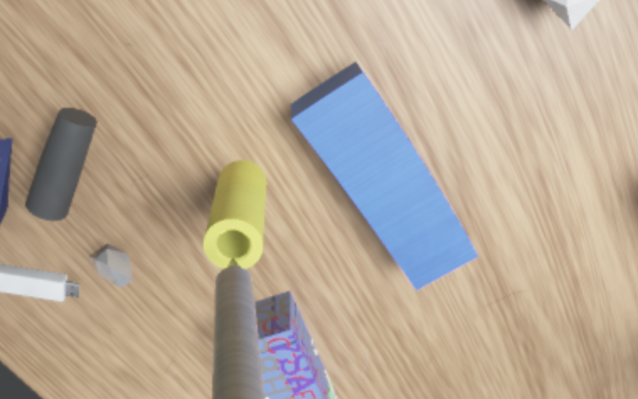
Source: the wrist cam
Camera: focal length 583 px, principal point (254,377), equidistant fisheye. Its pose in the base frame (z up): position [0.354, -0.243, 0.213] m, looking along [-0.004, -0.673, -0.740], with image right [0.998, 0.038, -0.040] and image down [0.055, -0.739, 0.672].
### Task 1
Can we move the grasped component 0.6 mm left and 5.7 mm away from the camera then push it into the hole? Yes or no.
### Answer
No. Tilt the grasped component's rear end 4° left and 9° away from the camera, pivoting on its leading end. Then make that move, and guide it straight in.
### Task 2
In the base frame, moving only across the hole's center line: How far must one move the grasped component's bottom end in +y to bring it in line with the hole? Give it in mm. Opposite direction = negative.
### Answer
-5.6
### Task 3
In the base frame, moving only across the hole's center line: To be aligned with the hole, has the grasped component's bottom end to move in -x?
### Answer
Yes
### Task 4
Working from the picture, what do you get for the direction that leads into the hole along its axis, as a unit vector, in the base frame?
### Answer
[0.00, 0.00, -1.00]
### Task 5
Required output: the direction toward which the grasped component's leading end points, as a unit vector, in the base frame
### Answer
[-0.08, -0.16, -0.98]
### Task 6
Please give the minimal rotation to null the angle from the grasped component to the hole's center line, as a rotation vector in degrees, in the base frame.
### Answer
[9, -5, 0]
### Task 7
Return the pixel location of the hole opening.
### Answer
(233,245)
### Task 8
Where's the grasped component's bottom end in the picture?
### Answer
(233,259)
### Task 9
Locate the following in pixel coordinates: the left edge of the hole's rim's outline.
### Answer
(216,243)
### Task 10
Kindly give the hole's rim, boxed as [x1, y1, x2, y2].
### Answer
[216, 231, 249, 259]
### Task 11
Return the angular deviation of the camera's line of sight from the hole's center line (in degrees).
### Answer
30°
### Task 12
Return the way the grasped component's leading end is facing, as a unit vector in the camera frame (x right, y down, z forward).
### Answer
[-0.05, -0.55, 0.83]
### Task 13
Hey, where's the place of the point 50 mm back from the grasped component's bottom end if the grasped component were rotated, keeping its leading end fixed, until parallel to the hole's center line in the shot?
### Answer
(217,378)
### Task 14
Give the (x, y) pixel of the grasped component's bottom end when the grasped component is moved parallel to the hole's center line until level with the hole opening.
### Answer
(237,230)
